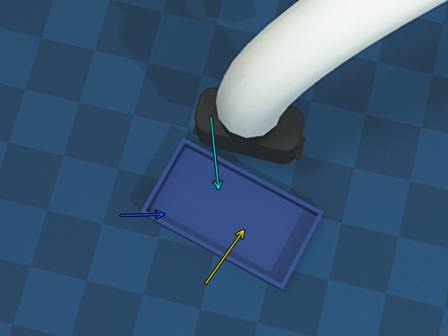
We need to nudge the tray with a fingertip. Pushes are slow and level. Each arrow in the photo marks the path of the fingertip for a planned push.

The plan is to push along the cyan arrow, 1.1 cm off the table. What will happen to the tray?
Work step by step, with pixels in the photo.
The push goes from (211, 116) to (218, 188).
In the photo, it goes mostly down.
The center of mass is at (232, 214).
The push's line passes left of the center of mass.
Pushing down, left of the center of mass, turns it counterclockwise.
Answer: It slides, and turns counterclockwise by about 15° (seen from above).
